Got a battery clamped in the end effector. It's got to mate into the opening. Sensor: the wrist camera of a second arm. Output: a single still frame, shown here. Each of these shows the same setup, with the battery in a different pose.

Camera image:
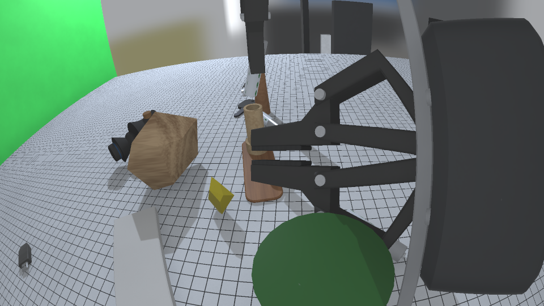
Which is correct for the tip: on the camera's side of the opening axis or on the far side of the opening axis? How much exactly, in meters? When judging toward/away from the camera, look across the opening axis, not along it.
0.002 m to the far side
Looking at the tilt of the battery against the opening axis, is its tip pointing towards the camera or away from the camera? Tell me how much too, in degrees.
0 deg
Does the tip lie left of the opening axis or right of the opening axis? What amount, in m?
0.001 m left

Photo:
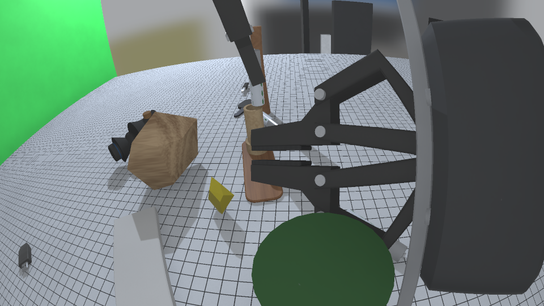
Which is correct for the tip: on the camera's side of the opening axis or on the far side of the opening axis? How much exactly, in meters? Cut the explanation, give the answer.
0.002 m to the far side
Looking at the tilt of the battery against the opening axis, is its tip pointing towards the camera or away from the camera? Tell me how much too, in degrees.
2 deg towards
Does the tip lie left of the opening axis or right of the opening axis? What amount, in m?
0.005 m right

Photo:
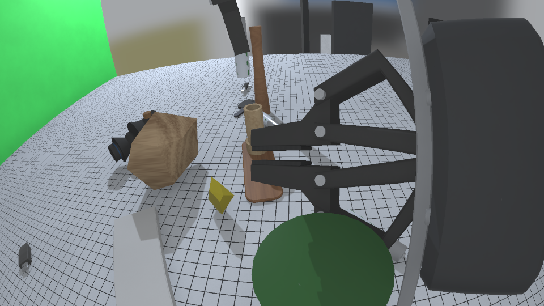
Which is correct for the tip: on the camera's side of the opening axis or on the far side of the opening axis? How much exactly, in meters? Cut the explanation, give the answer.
0.002 m to the camera's side
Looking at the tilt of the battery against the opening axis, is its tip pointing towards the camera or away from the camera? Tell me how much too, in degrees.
0 deg
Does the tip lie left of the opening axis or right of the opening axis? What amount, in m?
0.004 m left

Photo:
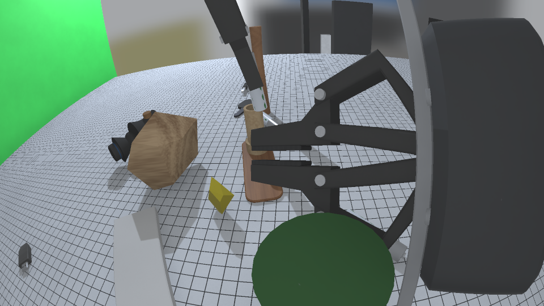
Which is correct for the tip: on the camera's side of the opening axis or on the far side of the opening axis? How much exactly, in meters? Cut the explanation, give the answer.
0.008 m to the camera's side
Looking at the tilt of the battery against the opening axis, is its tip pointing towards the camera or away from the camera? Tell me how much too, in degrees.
2 deg towards
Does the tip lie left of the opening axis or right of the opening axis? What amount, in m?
0.006 m right

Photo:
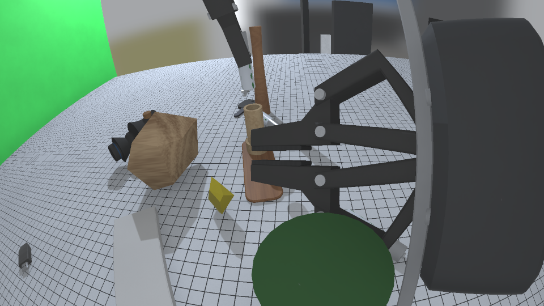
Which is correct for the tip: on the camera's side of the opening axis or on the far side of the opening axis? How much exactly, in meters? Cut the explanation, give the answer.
0.001 m to the far side
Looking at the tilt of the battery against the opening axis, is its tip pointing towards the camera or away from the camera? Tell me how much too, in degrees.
2 deg towards
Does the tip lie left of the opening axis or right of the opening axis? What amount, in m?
0.001 m left
